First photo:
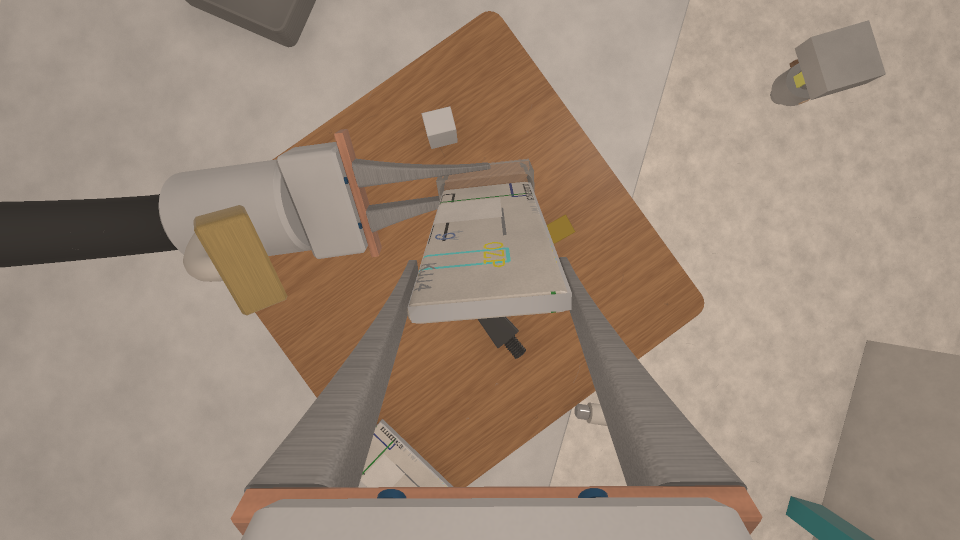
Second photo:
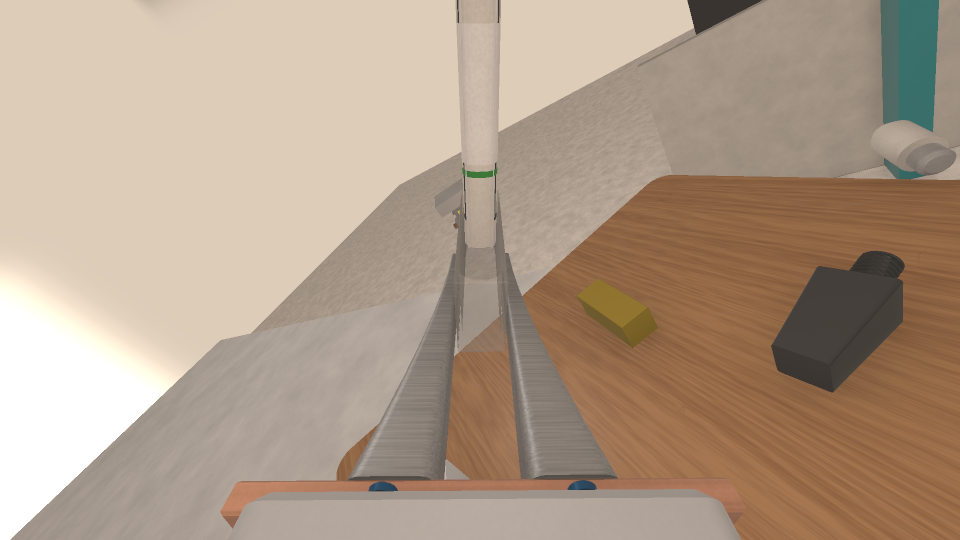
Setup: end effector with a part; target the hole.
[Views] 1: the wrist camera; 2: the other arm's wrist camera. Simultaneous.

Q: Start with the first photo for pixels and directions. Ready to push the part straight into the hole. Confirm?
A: Yes. It's lined up and straight, so slide it straight in.

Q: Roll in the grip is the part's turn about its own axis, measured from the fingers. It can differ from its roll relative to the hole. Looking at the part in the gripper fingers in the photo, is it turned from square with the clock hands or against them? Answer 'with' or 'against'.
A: against
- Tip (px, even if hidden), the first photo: [486, 192]
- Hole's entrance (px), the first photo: [485, 188]
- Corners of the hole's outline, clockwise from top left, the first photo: [438, 182], [531, 172], [532, 193], [441, 202]
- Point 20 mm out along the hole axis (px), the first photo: [485, 197]
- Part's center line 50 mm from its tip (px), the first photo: [486, 221]
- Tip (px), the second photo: [480, 203]
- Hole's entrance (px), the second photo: [480, 226]
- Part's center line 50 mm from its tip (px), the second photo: [478, 46]
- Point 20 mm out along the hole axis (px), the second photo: [479, 178]
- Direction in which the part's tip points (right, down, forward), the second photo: [0.01, 0.79, 0.61]
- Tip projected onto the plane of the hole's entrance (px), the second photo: [480, 226]
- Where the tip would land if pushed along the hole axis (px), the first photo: [486, 188]

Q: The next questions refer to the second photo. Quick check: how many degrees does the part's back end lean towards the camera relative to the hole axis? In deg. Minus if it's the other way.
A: 0
